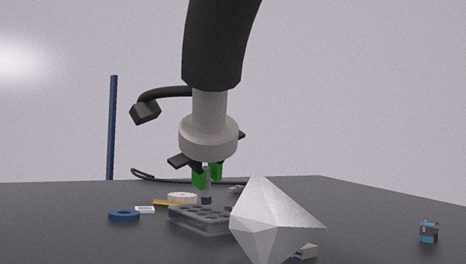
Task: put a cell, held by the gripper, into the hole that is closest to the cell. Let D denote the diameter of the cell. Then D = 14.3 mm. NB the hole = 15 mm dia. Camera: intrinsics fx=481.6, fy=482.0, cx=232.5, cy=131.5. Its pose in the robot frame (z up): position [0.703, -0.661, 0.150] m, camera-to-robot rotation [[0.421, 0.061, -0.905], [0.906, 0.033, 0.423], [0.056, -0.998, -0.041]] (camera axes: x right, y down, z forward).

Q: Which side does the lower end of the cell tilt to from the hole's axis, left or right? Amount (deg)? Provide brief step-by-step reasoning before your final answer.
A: Lower end at (206, 203)
50 mm back along its center line: (204, 166)
If it were straight, that would be at (208, 166)
The difference has a component of 3.5 px left
At about 0.76 px/mm, that's 3.5 / 0.76 = 4.6 mm
Its tail end leans asin(4.6 / 50) = 5° that way, so its lower end points right
Answer: right, 5°

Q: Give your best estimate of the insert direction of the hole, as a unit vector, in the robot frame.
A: [0.00, 0.00, -1.00]

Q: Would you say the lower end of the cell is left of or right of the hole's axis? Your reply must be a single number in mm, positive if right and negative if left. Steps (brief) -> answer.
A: Lower end at (206, 203), hole at (206, 209)
Gap along the axis ≈ 8.3 mm
Pushed straight in, it lands at (206, 209)
Its miss has a component of 0.1 px right
Scale that way ≈ 0.75 px/mm
Offset = 0.1 / 0.75 = 0.1 mm
Answer: 0.1

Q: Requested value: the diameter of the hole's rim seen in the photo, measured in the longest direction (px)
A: 11 px

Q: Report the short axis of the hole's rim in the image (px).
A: 2 px

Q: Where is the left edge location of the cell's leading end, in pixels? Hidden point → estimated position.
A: (201, 203)

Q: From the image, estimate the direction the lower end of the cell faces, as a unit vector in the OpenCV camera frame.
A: [0.03, 0.98, 0.18]

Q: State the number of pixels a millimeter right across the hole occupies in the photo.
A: 0.8
